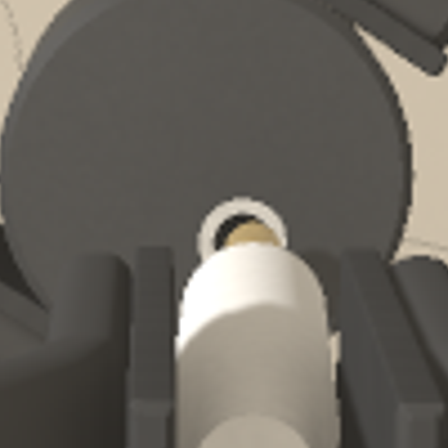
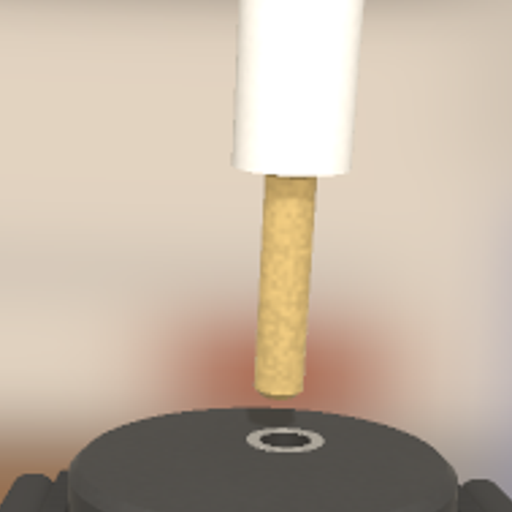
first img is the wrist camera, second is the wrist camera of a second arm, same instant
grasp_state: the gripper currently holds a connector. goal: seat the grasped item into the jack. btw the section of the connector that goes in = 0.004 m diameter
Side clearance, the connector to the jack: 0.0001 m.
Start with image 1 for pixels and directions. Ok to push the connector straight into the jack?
Not yet. Swing the connector's tail end 2° right, pivoting on its leading end. Shift the connector 1 mm left. Then guide it straight in.
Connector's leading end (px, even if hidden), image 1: (253, 248)
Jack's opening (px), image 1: (242, 241)
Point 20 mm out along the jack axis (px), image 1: (254, 310)
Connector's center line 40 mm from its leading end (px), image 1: (253, 418)
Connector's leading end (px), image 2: (278, 394)
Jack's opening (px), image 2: (285, 440)
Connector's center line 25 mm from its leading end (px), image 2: (297, 70)
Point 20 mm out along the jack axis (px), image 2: (293, 189)
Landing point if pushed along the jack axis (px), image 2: (276, 438)
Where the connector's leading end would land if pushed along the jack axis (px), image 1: (251, 236)
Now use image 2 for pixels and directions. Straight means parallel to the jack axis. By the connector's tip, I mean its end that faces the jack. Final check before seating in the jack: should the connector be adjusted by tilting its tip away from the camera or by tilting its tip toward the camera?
It should be adjusted by tilting its tip 2° toward the camera.
